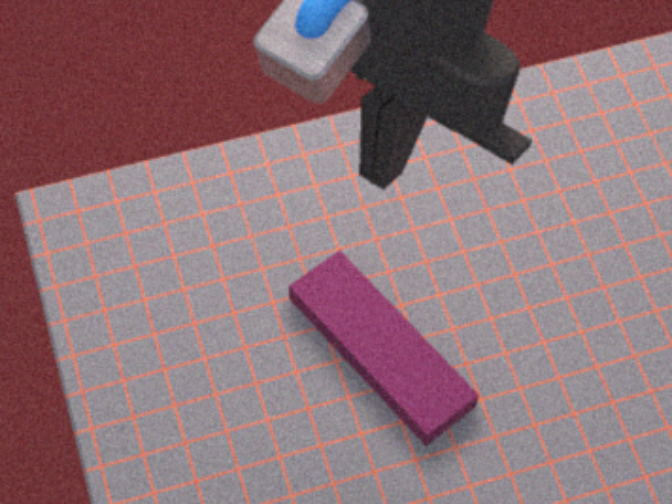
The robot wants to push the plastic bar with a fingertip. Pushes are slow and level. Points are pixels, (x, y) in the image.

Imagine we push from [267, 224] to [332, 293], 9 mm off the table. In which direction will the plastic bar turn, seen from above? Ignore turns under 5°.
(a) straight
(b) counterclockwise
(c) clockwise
a
